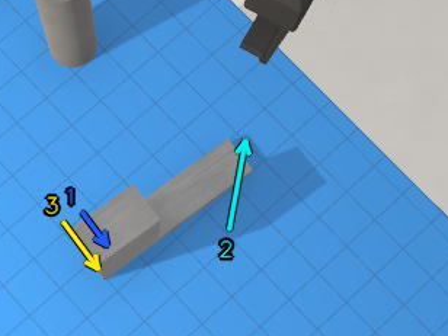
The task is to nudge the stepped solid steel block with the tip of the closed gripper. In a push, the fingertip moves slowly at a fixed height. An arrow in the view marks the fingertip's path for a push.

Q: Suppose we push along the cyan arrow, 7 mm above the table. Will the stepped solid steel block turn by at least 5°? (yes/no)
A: yes

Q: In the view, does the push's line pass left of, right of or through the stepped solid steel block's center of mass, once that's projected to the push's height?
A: Right of it

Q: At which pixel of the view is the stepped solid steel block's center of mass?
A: [133, 225]
